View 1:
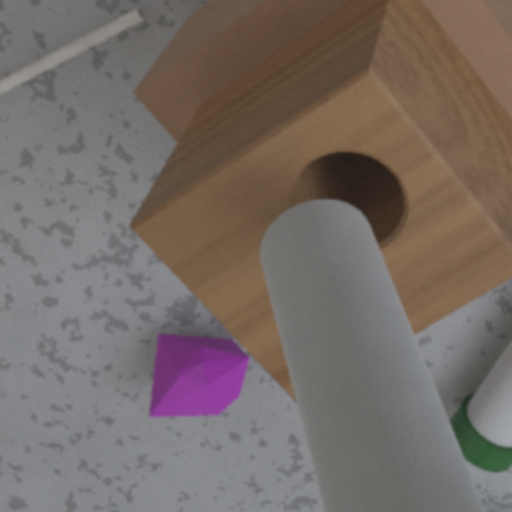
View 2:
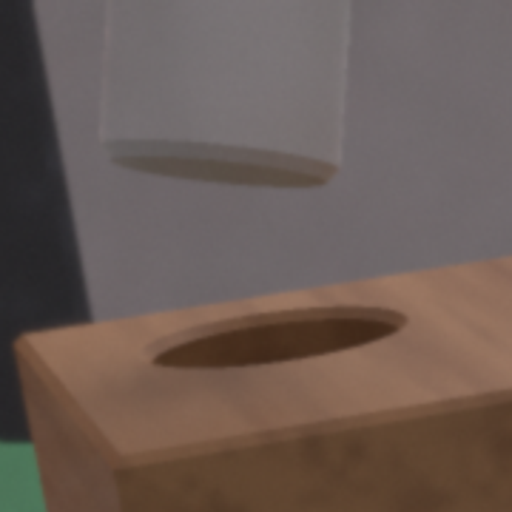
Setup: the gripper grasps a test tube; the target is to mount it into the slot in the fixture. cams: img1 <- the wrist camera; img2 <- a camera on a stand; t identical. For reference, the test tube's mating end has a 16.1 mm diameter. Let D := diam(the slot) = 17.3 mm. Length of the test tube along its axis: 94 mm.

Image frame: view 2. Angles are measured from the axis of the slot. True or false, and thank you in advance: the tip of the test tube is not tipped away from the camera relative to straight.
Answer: True

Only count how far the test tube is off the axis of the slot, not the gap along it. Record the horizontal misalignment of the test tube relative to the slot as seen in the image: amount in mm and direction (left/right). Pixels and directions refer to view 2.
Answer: 1.8 mm left

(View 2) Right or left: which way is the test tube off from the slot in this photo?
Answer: It's off to the left.

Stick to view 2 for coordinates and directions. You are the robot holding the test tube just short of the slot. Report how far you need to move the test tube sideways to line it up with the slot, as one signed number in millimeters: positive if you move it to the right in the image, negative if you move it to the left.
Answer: +1.8 mm

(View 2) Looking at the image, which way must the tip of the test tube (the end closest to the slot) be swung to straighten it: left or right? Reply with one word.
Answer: right

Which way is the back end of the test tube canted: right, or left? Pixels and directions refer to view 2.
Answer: It's canted right.

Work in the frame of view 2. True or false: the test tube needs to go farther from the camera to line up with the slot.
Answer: True

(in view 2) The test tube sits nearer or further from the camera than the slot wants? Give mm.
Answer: Nearer, 2.5 mm.

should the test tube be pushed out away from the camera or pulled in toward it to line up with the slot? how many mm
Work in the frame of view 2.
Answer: pushed out away from the camera, 2.5 mm
